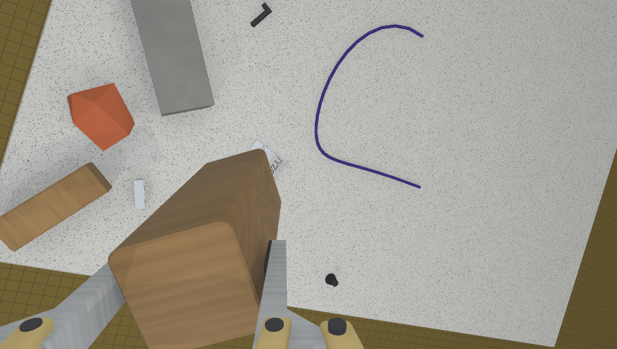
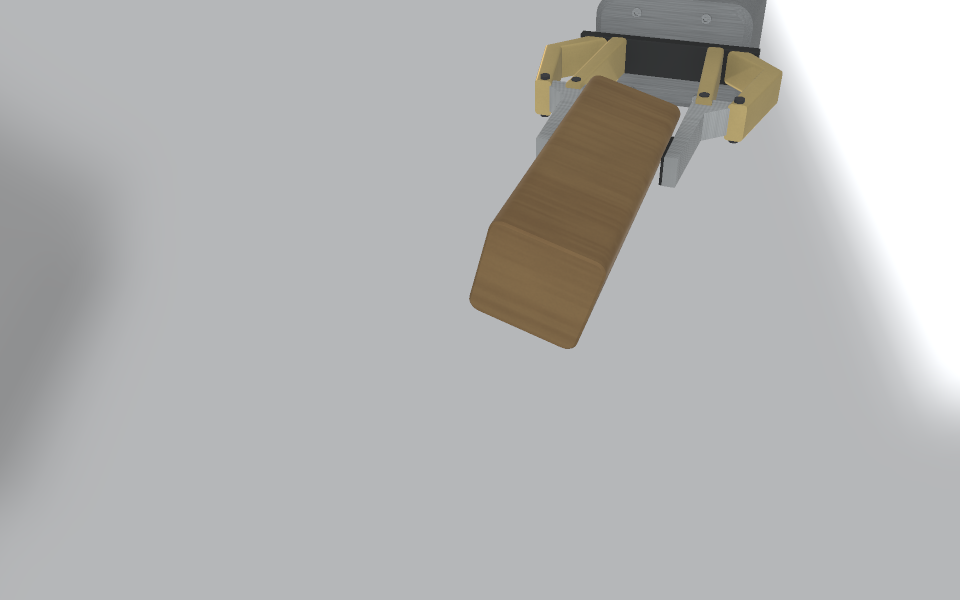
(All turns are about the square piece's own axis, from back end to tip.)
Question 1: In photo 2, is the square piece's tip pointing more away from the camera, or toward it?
Toward
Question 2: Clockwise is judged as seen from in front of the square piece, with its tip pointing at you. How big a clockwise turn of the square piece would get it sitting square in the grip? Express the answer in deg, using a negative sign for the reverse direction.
-15.9
